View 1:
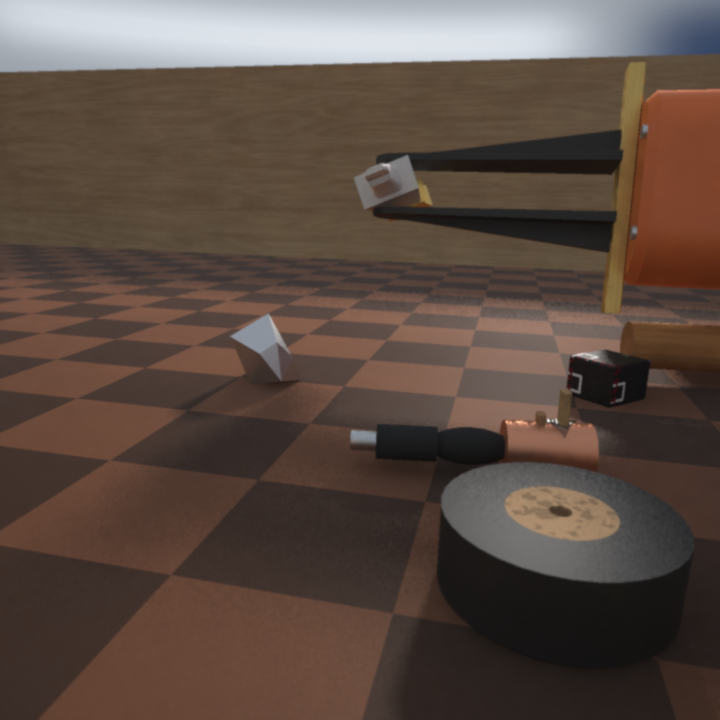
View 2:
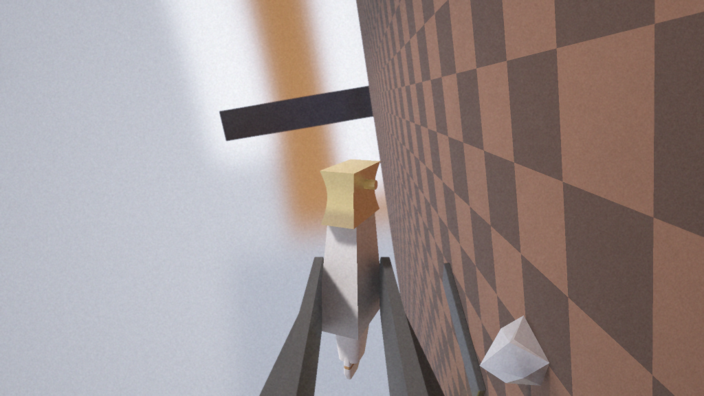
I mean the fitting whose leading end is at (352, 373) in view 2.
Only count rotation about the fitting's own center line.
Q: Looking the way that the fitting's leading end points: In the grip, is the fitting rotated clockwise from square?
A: Yes
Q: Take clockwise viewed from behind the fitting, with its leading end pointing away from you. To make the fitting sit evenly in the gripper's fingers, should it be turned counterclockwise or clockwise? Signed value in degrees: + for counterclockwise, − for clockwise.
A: 22.7
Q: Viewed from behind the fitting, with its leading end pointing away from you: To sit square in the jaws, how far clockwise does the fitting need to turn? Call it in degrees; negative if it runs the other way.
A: -22.7
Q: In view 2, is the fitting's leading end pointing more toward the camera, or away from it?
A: Away
